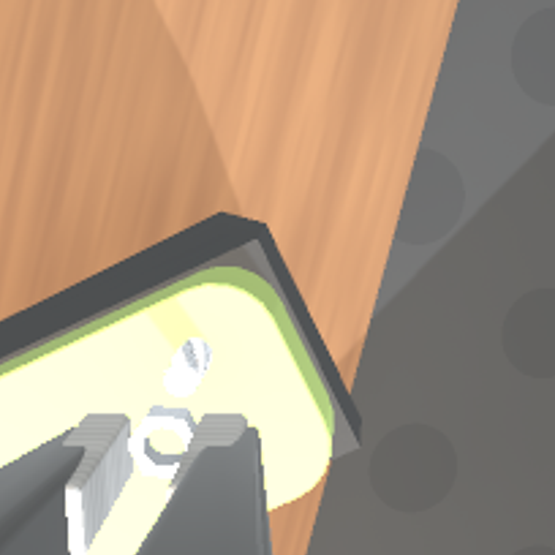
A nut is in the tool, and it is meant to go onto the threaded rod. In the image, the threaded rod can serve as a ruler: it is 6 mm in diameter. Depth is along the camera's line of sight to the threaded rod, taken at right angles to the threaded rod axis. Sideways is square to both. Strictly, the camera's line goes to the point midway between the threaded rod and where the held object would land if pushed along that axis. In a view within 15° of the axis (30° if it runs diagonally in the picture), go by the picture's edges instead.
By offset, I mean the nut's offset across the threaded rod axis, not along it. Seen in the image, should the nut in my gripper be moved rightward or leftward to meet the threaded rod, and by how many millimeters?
Leftward, 2 mm

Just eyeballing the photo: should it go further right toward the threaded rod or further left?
It should go further left.

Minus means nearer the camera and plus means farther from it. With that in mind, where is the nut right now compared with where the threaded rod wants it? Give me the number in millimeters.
+4 mm

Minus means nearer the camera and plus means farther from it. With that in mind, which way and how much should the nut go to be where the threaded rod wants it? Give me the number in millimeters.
-4 mm
